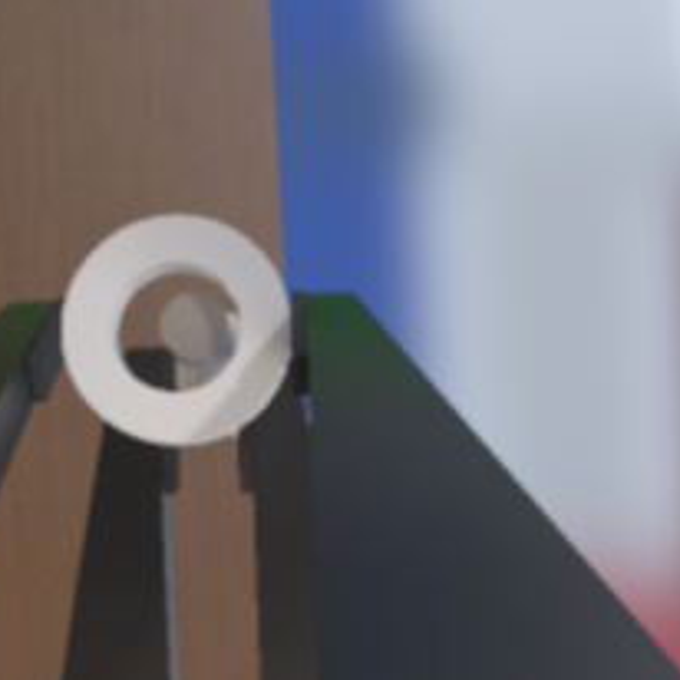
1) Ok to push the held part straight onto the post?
Yes. It's lined up and straight, so guide it straight on.

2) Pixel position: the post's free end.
[194, 325]

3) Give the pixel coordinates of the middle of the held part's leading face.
[180, 334]

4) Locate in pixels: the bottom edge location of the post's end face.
[193, 359]

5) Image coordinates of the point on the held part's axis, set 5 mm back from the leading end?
[175, 327]

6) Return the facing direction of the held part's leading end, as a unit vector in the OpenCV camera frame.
[0.01, 0.21, 0.98]

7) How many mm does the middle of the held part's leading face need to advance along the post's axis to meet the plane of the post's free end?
Hard to tell when looking along the axis: about 0 to 9 mm. A side view would settle it.

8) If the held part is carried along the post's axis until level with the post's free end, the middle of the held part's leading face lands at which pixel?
[181, 335]

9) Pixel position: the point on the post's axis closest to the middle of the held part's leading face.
[193, 324]

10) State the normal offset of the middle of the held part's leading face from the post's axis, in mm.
2.0 mm
